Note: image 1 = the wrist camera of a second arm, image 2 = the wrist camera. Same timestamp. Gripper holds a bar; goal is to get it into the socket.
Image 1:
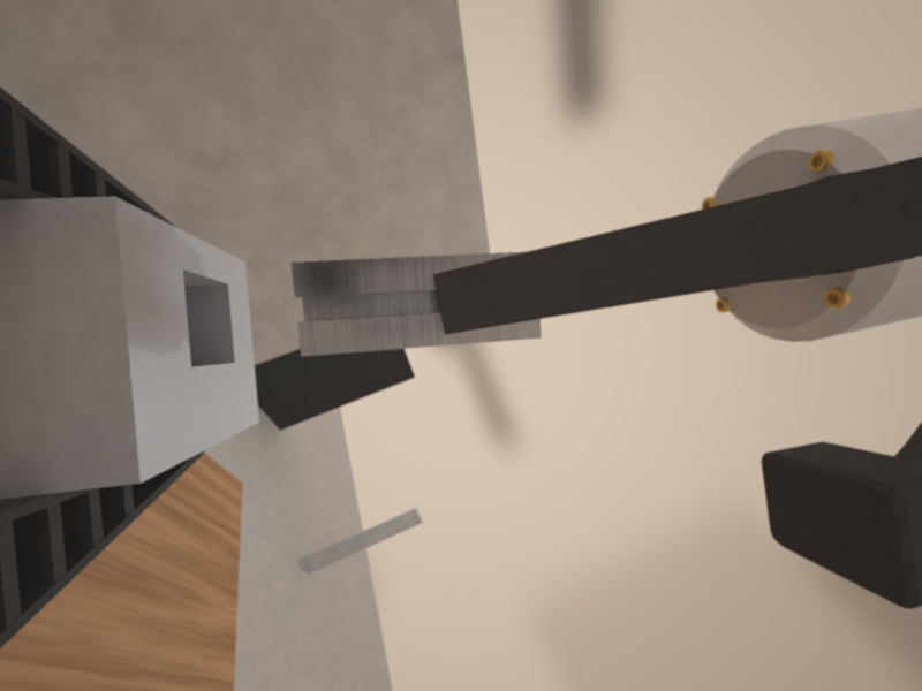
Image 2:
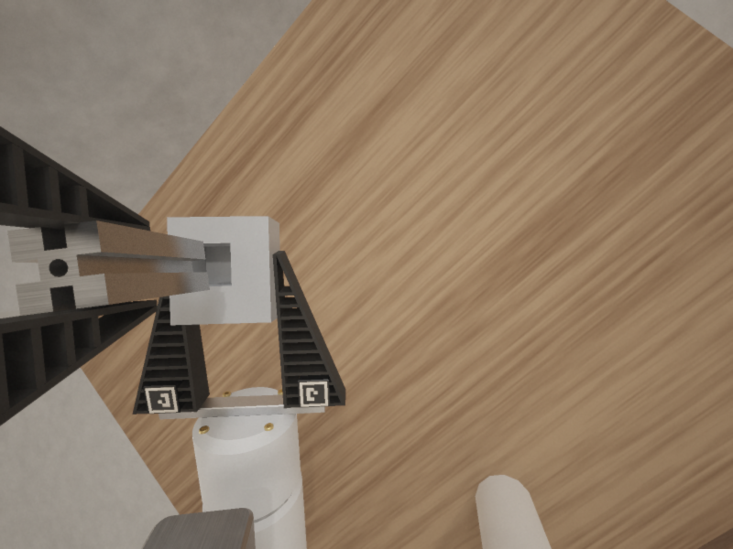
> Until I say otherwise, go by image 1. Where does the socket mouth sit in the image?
(211, 321)
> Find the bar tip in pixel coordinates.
(307, 309)
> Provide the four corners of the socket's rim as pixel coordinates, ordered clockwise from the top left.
(182, 269), (228, 284), (234, 362), (191, 367)
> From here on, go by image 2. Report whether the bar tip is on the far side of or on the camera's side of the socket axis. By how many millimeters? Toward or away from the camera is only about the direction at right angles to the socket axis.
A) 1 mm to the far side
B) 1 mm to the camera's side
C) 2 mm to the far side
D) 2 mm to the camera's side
A
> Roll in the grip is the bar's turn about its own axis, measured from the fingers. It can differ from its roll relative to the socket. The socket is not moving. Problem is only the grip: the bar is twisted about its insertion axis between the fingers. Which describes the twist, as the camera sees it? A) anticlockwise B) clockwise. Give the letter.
A
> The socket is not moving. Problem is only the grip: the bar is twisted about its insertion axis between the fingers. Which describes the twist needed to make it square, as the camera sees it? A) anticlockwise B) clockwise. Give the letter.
B
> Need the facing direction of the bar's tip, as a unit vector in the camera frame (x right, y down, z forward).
[-0.05, -0.02, 1.00]
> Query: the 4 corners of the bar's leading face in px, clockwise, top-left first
(152, 247), (203, 241), (209, 289), (159, 296)
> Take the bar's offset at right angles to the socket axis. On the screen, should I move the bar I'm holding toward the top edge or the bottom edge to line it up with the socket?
top
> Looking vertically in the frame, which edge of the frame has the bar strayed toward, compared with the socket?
The bottom edge
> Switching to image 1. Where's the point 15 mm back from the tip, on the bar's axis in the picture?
(371, 305)
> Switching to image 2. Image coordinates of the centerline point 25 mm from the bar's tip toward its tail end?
(140, 268)
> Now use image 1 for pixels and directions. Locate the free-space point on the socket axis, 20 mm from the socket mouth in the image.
(300, 315)
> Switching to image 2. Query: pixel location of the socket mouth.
(209, 264)
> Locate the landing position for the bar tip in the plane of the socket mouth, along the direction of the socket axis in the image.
(206, 268)
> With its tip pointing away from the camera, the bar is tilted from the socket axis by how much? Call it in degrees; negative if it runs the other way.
0
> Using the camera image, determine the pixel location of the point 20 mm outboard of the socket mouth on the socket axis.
(187, 264)
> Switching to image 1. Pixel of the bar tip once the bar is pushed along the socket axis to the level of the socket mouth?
(207, 315)
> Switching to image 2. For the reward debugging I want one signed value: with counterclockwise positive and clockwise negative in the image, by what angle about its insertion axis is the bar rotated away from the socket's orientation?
6°
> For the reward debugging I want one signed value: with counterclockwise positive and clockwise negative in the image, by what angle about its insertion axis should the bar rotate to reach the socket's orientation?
-6°
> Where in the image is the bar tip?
(181, 268)
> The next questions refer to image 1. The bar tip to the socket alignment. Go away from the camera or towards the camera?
away
